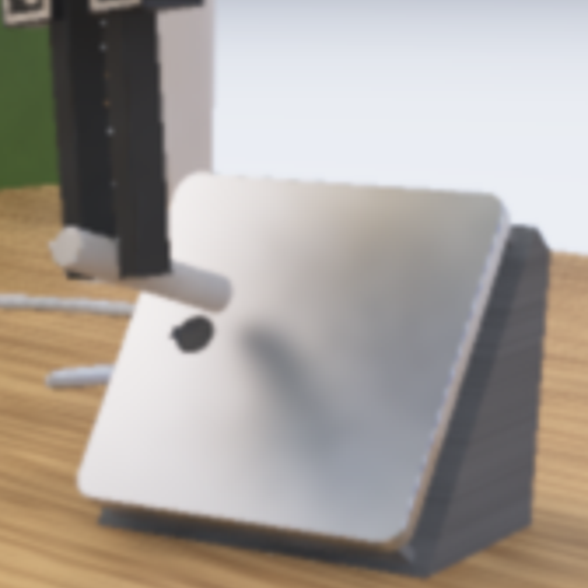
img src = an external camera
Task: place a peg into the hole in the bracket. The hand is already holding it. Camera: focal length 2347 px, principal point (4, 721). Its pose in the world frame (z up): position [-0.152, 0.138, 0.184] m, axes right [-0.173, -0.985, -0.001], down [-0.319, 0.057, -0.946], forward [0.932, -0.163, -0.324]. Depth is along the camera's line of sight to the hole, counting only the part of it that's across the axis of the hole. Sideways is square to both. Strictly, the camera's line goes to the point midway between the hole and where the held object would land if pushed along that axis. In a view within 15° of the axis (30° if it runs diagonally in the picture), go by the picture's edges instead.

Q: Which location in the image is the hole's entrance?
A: (194, 334)
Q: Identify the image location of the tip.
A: (219, 294)
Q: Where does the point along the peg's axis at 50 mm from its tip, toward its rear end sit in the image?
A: (73, 249)
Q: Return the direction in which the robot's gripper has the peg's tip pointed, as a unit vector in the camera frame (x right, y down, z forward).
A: [0.73, 0.08, 0.68]
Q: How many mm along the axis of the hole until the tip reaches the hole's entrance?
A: 8.7 mm
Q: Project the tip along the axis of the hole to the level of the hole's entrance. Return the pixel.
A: (233, 311)
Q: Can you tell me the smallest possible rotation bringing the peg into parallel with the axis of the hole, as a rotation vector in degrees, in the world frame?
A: [17, 6, 12]
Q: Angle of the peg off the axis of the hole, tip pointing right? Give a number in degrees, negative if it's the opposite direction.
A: +22
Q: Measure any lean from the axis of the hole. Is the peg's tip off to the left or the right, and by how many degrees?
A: The right, 22°
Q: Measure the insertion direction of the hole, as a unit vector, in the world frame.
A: [0.59, -0.58, -0.57]
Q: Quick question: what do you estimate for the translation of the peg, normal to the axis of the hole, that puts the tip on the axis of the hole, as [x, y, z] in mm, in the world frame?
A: [3.0, 8.9, -6.0]
